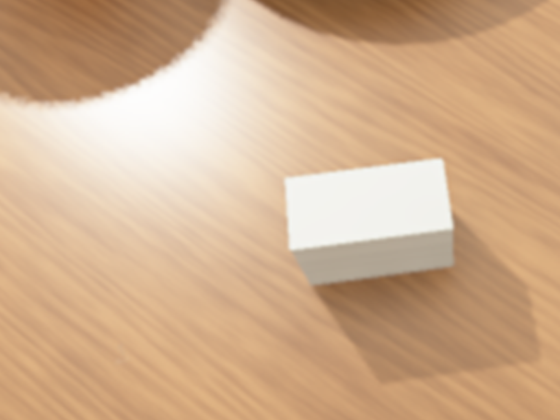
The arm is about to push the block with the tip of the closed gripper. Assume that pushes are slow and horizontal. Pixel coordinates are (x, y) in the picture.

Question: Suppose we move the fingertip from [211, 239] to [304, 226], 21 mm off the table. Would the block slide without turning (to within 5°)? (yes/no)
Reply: yes
